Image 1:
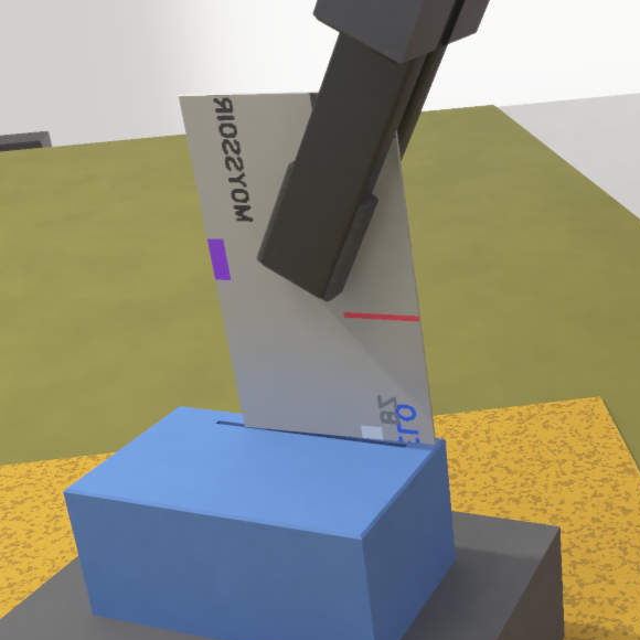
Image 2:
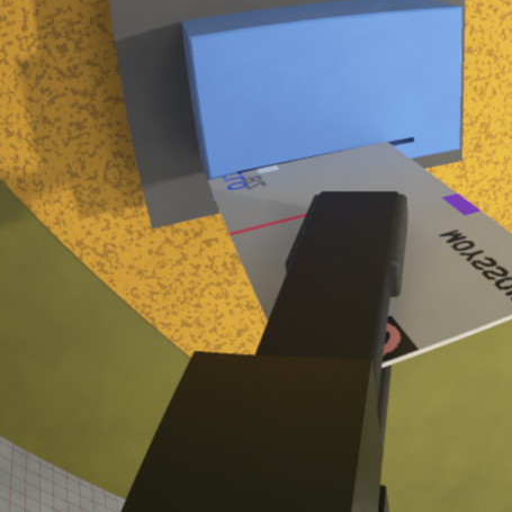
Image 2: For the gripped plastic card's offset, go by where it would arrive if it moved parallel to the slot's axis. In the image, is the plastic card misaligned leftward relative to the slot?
Yes
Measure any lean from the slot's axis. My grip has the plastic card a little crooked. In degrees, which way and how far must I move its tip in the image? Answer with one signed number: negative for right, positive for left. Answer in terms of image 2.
-2°
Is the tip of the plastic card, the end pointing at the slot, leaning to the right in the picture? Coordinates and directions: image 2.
No
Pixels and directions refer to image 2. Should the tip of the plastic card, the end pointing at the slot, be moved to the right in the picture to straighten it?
Yes
